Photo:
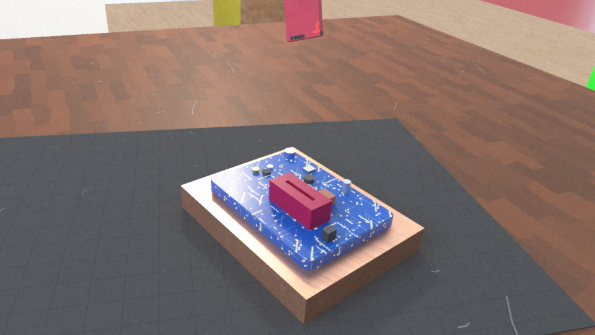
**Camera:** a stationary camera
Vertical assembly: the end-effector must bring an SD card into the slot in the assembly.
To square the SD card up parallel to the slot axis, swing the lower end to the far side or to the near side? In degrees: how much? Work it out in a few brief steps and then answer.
Lower end at (304, 39)
10 mm back along its center line: (303, 17)
If it were straight, that would be at (305, 18)
The difference has a component of 1.8 px to the far side
At about 0.5 px/mm, that's 1.8 / 0.5 = 3.6 mm
Its back end leans asin(3.6 / 10) = 21° that way, so its lower end points to the near side
Answer: 21 deg to the far side
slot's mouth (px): (300, 190)
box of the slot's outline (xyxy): [285, 180, 315, 200]
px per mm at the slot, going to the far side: 0.9
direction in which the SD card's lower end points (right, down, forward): [0.07, 0.98, 0.17]
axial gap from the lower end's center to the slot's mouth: 87.6 mm
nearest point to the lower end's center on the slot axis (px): (311, 39)
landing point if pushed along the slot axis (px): (293, 190)
